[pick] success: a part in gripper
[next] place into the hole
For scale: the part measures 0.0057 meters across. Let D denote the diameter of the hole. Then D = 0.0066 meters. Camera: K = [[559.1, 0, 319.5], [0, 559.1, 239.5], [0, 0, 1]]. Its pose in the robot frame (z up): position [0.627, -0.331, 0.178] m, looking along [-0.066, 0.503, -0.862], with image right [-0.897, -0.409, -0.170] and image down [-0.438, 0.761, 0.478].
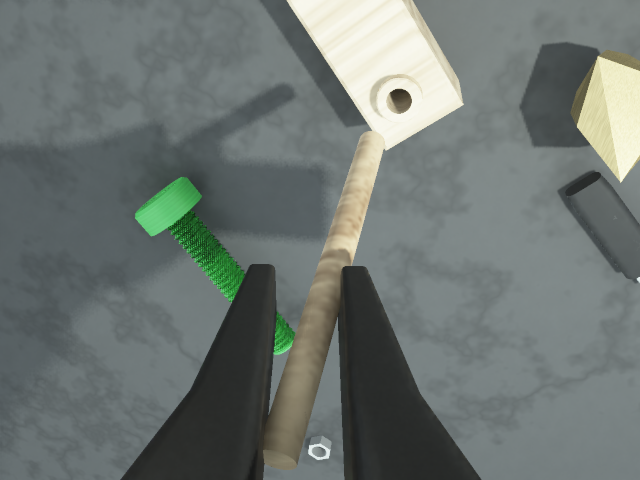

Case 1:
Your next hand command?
Swing the part's back end 17° to the near side, pivoting on its tip. Shift the part 4.0 mm right and 3.3 mm to the near side. Then slide it straight in.

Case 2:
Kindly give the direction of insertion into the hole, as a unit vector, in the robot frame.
[0.00, 0.00, -1.00]

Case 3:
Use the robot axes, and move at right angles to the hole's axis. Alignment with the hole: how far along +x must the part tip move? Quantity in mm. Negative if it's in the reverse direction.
-3.0

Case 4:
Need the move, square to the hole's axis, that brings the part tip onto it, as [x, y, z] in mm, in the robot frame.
[-3.0, -4.2, 0.0]

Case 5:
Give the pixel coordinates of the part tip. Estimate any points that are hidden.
x=372, y=141

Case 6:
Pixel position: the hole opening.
x=399, y=101

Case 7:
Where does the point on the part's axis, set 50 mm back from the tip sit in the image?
x=318, y=320

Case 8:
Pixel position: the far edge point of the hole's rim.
x=396, y=113

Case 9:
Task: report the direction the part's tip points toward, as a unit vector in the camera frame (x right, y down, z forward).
[0.24, -0.70, 0.68]

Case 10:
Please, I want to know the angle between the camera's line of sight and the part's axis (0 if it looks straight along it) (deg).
36°

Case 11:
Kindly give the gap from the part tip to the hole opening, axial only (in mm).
25.0 mm

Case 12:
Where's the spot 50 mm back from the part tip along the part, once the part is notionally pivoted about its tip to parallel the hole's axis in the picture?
x=341, y=254

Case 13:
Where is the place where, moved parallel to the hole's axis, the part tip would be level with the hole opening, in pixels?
x=380, y=110

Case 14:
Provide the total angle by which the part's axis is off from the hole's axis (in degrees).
17°
